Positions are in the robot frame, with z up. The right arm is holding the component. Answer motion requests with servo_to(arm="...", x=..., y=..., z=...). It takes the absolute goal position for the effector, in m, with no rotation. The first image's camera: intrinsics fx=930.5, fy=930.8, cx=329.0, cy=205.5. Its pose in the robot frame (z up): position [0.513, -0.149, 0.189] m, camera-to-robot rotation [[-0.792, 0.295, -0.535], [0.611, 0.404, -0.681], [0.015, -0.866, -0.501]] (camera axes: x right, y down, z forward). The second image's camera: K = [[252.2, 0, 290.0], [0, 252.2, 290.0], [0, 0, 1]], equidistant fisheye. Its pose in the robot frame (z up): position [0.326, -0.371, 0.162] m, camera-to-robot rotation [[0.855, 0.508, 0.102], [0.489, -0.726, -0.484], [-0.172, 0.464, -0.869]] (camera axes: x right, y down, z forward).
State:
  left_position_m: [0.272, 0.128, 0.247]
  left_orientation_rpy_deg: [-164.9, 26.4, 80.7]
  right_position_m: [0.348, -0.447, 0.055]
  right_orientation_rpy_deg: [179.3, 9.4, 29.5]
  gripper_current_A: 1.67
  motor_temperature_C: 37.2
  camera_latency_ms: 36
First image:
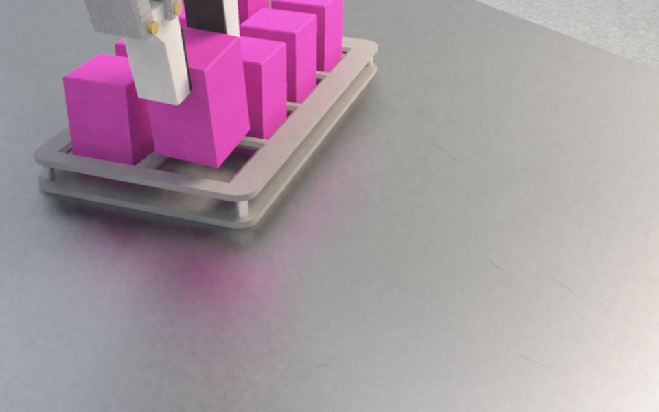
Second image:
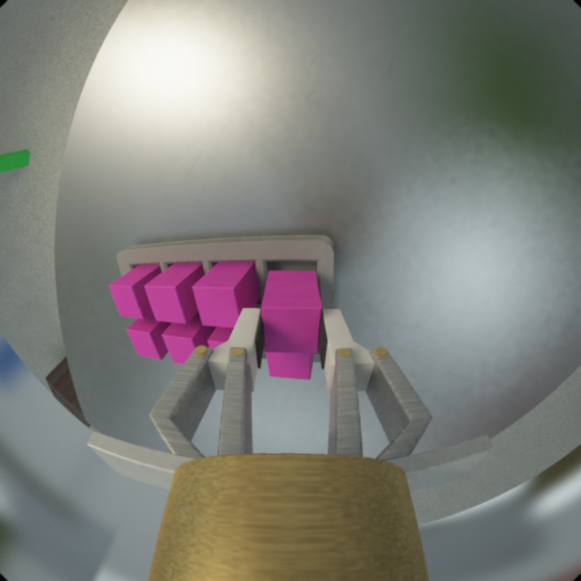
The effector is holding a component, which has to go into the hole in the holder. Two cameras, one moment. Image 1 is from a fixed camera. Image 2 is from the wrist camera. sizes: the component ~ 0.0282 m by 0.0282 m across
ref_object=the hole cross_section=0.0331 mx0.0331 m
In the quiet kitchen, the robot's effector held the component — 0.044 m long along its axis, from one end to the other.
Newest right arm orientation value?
[179.3, 9.4, 29.5]
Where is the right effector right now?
[0.348, -0.447, 0.055]
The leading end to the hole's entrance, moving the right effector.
servo_to(arm="right", x=0.347, y=-0.447, z=0.049)
